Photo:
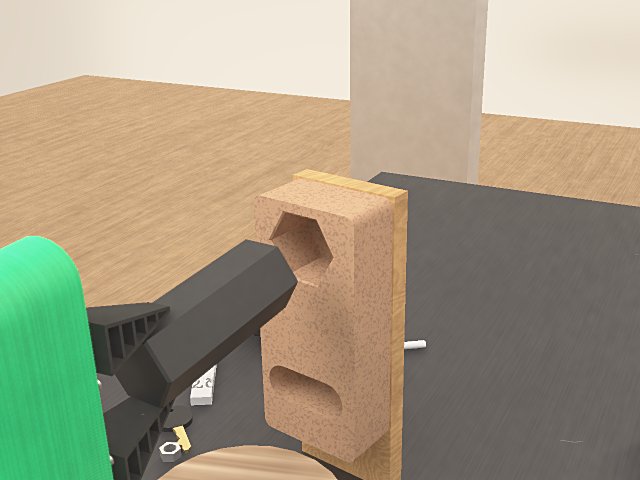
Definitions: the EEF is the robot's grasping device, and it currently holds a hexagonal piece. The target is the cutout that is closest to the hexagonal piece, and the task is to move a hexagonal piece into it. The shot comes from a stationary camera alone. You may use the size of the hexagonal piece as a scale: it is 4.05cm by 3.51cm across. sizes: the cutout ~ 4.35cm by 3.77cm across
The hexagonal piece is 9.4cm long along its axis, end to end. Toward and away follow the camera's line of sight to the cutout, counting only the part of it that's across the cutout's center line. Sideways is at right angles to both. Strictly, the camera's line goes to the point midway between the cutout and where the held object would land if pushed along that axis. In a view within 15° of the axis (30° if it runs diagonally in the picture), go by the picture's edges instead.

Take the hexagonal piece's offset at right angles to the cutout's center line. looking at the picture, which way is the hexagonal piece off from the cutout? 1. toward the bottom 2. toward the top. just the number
1
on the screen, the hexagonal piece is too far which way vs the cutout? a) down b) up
a
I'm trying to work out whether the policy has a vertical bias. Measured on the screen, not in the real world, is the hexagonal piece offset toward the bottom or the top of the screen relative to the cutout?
Bottom
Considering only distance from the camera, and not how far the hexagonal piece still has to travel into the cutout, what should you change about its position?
Move it farther from the camera
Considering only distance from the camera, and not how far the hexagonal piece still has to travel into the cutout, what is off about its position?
It is too close to the camera
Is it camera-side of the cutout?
Yes.
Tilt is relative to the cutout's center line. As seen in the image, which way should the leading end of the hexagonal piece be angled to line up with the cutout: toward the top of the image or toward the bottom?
bottom
